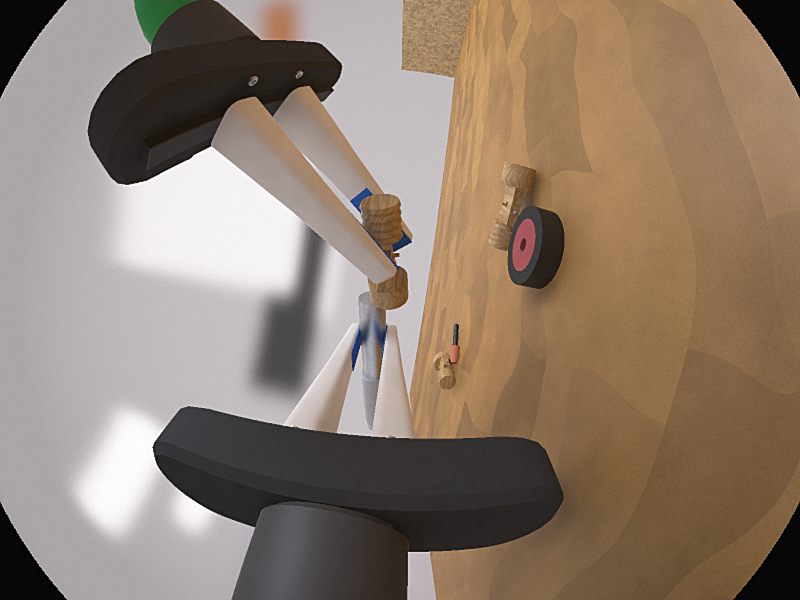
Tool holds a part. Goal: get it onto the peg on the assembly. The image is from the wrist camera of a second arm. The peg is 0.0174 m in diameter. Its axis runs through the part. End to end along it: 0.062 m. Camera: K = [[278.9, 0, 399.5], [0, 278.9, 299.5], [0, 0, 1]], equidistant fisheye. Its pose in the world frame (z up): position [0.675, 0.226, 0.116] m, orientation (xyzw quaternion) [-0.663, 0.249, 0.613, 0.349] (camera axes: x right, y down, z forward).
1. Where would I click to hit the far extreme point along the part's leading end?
[388, 284]
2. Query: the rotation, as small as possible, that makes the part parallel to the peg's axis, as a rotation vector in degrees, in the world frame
[-2, 3, 13]
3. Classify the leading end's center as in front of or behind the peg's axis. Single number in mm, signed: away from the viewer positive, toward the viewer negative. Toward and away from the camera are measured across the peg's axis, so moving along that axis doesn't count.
-5
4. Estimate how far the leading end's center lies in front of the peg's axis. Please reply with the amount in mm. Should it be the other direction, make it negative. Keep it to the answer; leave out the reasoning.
5
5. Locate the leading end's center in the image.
[389, 296]
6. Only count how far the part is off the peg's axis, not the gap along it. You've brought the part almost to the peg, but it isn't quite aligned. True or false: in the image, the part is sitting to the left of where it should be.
False
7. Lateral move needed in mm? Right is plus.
-11 mm
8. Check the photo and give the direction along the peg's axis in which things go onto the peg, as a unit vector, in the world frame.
[-0.99, -0.13, -0.11]
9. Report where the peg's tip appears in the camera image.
[372, 297]
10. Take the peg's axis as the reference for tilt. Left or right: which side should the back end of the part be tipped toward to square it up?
Right
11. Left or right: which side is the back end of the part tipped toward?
Left
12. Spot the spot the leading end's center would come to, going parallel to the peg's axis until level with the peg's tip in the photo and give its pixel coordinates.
[389, 301]
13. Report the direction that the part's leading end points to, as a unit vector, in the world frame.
[-0.98, 0.09, -0.17]
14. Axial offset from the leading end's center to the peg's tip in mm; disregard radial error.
4 mm
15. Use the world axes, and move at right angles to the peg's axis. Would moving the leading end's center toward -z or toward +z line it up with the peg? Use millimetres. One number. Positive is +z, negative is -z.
11
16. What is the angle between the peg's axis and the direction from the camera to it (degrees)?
59°
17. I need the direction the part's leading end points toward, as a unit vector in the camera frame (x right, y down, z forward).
[0.05, 0.72, 0.70]
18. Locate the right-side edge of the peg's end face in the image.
[385, 297]
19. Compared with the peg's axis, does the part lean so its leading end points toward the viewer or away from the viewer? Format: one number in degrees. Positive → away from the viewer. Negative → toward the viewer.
12
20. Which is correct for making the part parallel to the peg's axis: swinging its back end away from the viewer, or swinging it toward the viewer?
away
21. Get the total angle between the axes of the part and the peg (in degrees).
13°
